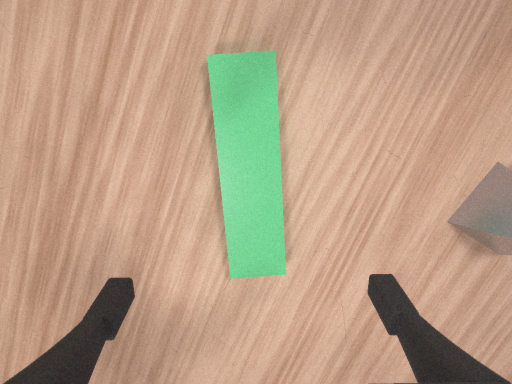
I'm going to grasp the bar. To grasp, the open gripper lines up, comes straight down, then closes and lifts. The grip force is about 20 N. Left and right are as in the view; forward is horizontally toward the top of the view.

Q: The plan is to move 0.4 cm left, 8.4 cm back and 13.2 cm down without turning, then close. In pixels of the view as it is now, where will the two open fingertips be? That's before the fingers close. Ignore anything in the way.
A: [190, 282] and [298, 280]

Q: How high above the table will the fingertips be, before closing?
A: 0.5 cm

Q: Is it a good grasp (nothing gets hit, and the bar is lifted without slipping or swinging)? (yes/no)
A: no
